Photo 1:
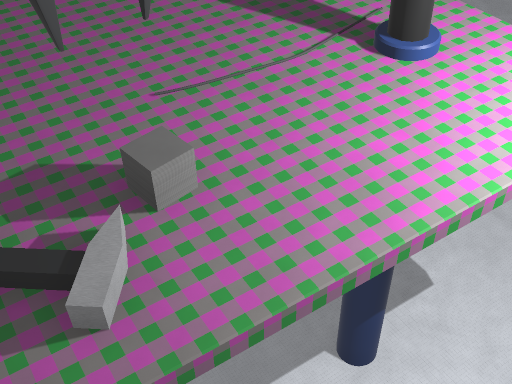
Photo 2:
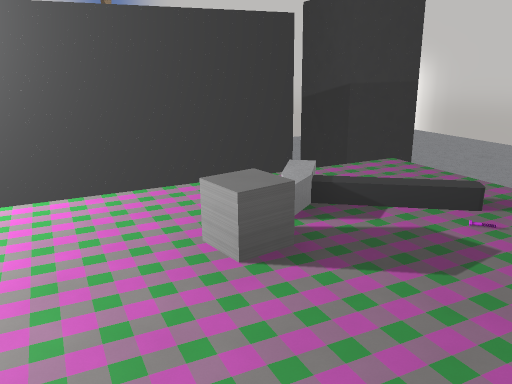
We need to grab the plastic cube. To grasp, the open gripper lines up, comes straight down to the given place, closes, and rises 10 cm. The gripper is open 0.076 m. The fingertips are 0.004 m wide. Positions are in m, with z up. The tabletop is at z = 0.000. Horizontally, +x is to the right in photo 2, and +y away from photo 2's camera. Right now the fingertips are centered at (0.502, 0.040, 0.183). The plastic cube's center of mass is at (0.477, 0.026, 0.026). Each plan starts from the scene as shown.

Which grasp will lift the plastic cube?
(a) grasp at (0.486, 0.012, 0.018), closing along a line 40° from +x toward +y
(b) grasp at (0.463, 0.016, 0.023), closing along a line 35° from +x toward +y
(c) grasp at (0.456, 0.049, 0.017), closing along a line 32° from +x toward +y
(a)
